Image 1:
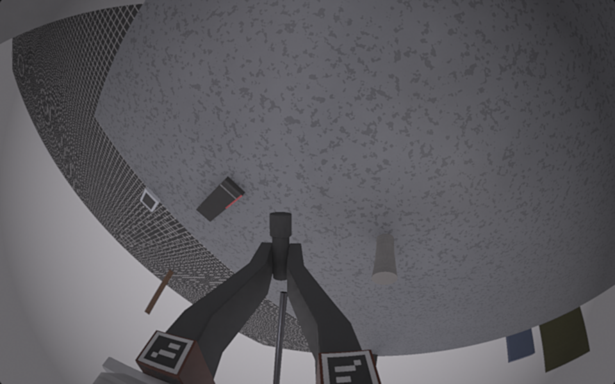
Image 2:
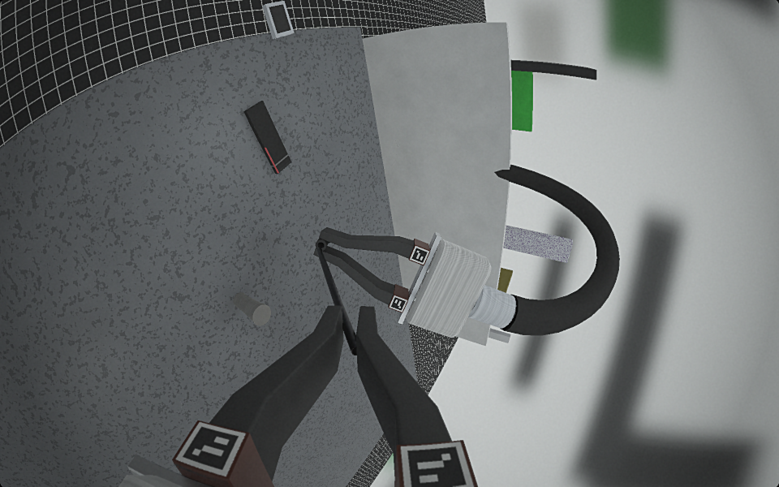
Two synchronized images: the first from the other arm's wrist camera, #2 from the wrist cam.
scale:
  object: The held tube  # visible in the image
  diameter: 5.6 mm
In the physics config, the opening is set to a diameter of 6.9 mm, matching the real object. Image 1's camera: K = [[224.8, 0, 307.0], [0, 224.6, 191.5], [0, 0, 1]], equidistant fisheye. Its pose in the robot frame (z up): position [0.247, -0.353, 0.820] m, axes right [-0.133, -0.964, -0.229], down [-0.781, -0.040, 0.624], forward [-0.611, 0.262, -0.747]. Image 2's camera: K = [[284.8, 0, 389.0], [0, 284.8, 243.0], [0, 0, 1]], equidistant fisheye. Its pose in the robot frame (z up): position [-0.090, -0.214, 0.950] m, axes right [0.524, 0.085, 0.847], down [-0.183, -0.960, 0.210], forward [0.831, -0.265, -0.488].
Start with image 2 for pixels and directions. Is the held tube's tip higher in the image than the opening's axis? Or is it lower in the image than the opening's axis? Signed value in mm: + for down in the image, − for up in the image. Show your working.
Tip at (319, 250), opening at (320, 245)
Gap along the axis ≈ 11.8 mm
Pushed straight in, it lands at (321, 247)
Its miss has a component of 2.2 px down in the image
Scale that way ≈ 0.94 px/mm
Offset = 2.2 / 0.94 = 2.3 mm
Final answer: 2.3

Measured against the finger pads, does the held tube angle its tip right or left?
left

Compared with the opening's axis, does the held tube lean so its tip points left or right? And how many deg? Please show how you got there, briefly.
Tip at (319, 250)
50 mm back along its center line: (325, 268)
If it were straight, that would be at (308, 268)
The difference has a component of 16.6 px right
At about 1.17 px/mm, that's 16.6 / 1.17 = 14.2 mm
Its back end leans asin(14.2 / 50) = 16° that way, so its tip points left
Final answer: left, 16°

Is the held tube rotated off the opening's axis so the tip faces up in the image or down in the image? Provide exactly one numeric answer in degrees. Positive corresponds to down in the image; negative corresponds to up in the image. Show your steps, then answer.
Tip at (319, 250)
50 mm back along its center line: (325, 268)
If it were straight, that would be at (308, 268)
The difference has a component of 1.2 px down in the image
At about 1.14 px/mm, that's 1.2 / 1.14 = 1.1 mm
Its back end leans asin(1.1 / 50) = 1° that way, so its tip points up in the image
Final answer: -1
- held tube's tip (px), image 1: (283, 292)
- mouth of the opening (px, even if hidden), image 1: (281, 277)
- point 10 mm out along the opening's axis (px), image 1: (281, 289)
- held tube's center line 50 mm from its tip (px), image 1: (278, 351)
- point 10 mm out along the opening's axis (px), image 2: (319, 248)
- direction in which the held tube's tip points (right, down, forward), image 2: [-0.33, -0.28, 0.90]
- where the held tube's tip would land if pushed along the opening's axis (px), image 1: (283, 278)

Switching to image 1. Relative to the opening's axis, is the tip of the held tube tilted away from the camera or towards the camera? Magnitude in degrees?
away, 15°
